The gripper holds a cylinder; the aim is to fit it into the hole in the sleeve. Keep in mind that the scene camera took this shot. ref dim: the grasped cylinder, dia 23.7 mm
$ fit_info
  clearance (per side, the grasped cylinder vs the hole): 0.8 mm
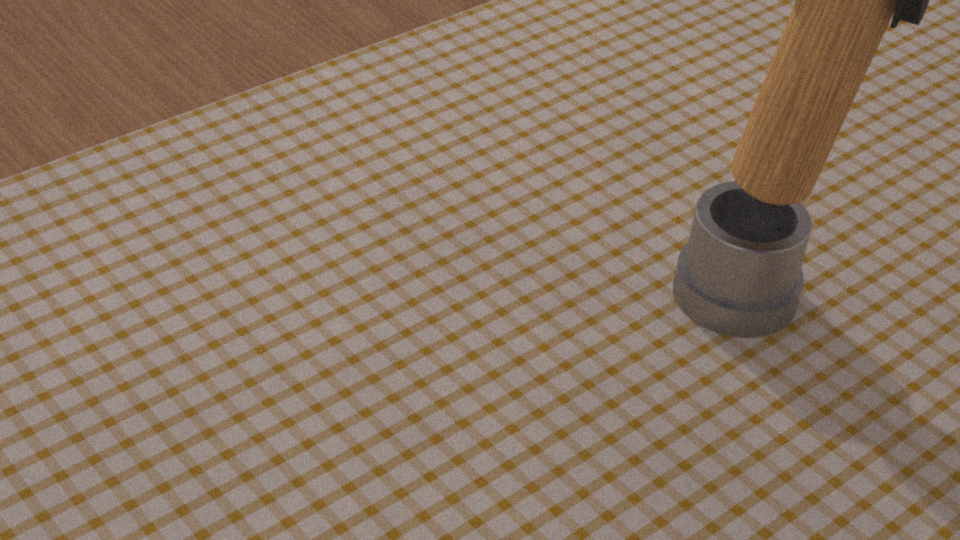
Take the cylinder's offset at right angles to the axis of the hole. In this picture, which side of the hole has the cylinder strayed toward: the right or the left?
It has strayed toward the right.
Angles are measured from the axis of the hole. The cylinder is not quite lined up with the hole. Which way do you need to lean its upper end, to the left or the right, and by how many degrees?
To the left, 8°
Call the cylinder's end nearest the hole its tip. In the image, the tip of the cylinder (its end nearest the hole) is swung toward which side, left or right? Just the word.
left
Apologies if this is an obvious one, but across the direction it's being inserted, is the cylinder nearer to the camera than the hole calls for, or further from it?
further
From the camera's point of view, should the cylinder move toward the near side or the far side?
Toward the near side.
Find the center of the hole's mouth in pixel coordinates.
[753, 214]
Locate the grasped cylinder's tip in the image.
[768, 182]
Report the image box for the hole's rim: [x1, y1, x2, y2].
[710, 188, 797, 242]
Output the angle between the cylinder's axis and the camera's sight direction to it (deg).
55
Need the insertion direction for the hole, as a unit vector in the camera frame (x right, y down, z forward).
[-0.06, 0.76, 0.65]
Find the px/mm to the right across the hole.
3.5
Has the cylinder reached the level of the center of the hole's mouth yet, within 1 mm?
no
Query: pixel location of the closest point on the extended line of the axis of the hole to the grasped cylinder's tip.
[761, 182]
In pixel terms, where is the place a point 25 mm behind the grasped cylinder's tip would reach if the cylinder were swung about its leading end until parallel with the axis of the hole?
[786, 107]
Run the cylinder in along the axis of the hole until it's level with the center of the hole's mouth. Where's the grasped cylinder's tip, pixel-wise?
[761, 214]
